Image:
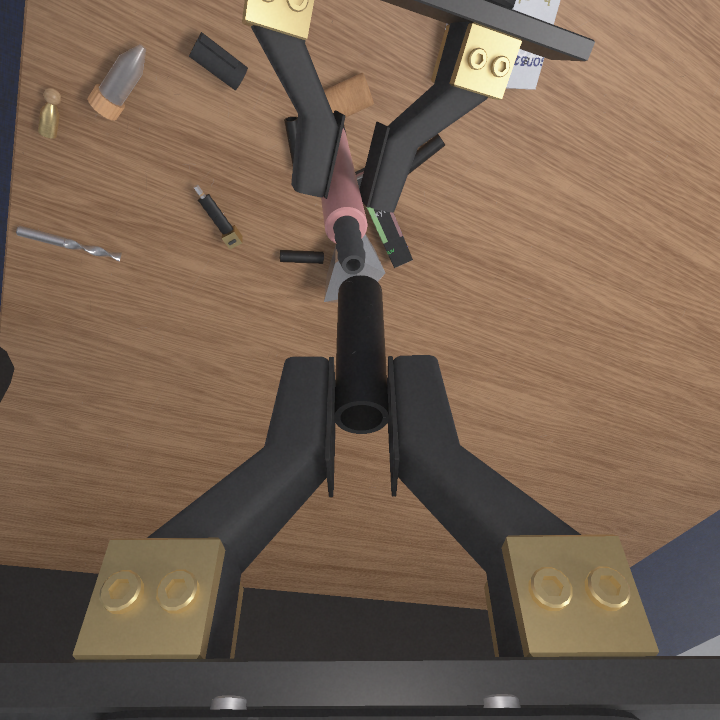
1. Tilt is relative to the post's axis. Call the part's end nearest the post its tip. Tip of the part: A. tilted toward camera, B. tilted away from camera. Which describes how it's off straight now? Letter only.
A
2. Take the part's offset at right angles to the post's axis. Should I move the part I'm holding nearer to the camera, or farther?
I should move it farther.
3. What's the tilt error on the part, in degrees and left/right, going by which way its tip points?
6° right
